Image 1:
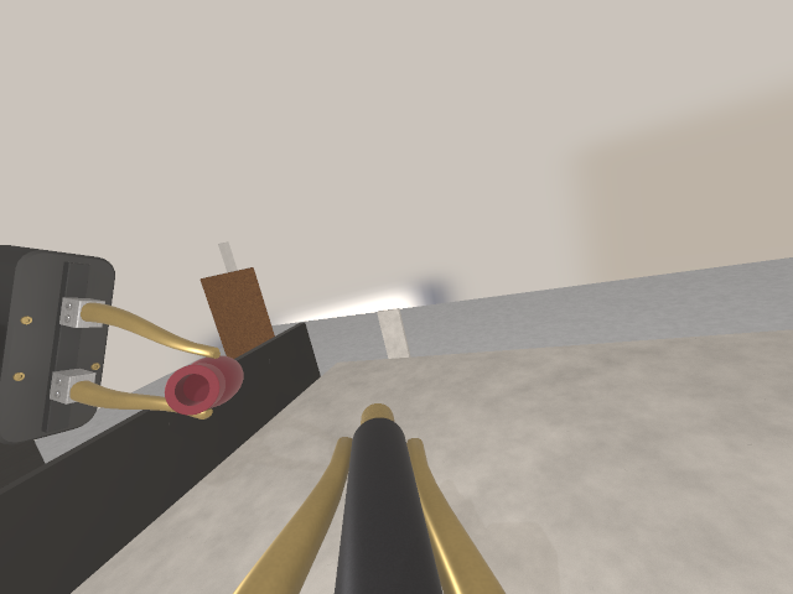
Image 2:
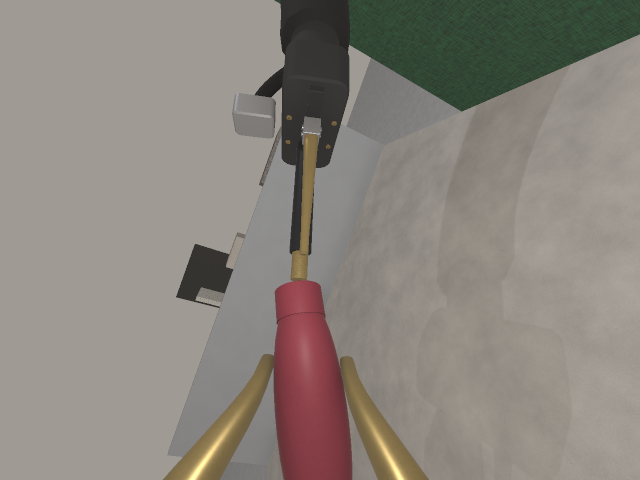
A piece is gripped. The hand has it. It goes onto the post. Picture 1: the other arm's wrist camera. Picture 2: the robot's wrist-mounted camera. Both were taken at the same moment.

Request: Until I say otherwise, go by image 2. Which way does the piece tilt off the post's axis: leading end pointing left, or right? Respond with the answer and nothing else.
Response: Left
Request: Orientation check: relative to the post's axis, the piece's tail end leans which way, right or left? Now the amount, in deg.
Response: Right, 9.1 degrees
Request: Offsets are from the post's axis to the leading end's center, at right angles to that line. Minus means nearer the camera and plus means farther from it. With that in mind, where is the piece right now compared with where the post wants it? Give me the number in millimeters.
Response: -84 mm
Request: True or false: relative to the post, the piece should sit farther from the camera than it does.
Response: True
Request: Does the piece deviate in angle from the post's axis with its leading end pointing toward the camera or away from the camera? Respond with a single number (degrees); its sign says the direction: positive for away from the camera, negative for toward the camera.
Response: 11.0
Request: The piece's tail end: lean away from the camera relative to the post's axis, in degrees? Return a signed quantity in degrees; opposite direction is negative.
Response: -11.0
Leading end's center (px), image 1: (192, 389)
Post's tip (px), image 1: (377, 419)
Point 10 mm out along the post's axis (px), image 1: (377, 411)
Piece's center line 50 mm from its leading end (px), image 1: (216, 379)
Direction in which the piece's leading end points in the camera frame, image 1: [0.27, -0.13, -0.95]
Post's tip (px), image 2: (298, 280)
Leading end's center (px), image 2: (298, 290)
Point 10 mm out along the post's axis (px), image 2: (298, 292)
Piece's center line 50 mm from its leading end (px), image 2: (311, 408)
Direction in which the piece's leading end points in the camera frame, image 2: [-0.14, -0.84, 0.53]
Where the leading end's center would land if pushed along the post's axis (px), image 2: (300, 240)
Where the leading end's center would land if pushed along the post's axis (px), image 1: (158, 408)
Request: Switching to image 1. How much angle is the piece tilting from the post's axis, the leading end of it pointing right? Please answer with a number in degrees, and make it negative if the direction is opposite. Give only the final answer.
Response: 11.5
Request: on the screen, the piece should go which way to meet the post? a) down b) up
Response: a
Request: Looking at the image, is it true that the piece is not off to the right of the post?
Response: Yes
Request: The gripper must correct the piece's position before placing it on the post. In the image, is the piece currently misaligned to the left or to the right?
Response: To the left
